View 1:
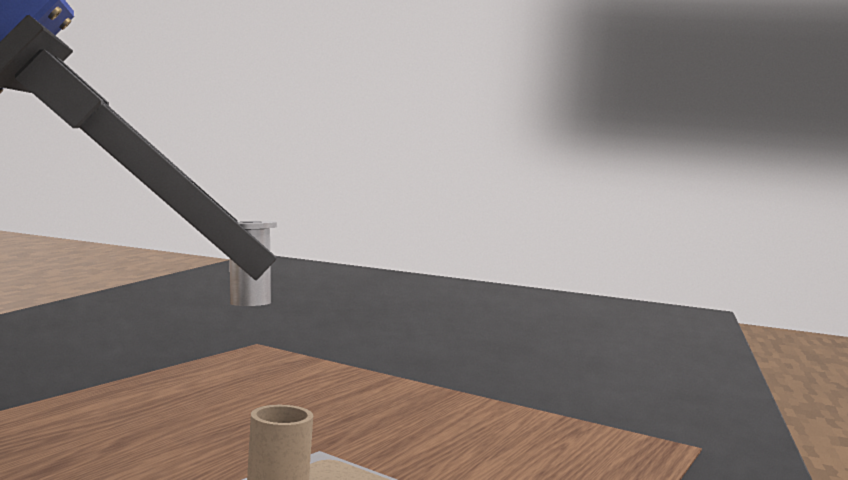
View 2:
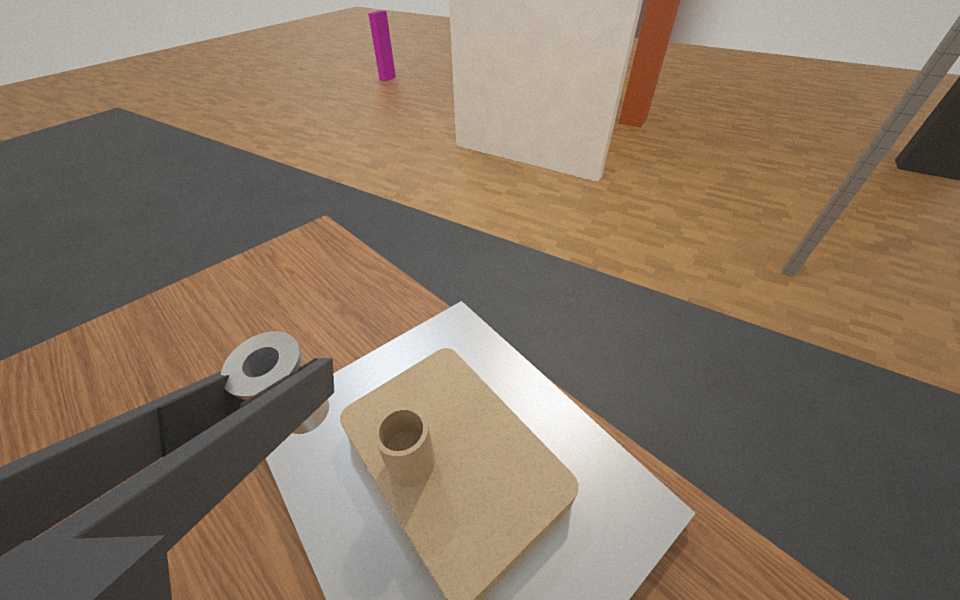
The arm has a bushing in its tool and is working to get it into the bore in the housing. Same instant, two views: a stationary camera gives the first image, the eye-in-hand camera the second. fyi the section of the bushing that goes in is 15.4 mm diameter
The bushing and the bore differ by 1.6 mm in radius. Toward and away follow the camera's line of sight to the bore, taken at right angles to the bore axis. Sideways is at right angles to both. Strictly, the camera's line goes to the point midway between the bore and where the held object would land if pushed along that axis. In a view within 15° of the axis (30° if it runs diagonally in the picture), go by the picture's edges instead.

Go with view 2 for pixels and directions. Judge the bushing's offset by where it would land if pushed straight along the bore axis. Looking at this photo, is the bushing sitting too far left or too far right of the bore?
It's sitting too far left.
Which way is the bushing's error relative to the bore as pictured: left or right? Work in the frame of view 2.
Left
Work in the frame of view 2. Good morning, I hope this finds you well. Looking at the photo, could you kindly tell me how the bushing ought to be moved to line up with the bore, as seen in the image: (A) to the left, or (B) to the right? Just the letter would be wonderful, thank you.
B
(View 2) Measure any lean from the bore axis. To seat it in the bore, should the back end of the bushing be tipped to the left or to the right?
right
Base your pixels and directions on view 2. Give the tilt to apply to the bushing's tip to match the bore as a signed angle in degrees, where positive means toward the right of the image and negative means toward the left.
-5°
